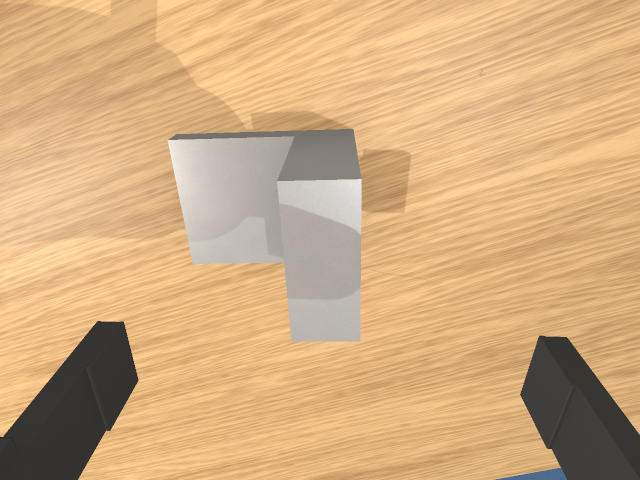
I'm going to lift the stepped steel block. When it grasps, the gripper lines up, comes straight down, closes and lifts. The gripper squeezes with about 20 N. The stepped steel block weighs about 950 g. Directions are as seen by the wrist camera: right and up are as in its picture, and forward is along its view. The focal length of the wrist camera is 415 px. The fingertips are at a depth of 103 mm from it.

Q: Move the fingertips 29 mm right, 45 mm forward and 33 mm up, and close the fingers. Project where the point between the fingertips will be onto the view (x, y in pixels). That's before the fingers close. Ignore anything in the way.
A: (408, 231)

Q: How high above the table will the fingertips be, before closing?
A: 42 mm

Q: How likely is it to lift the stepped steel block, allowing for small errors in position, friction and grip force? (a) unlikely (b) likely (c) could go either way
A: b

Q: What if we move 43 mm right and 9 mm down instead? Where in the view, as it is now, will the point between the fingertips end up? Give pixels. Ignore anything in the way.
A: (501, 393)

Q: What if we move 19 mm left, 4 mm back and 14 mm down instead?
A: (246, 422)

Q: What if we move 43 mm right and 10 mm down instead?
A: (503, 401)
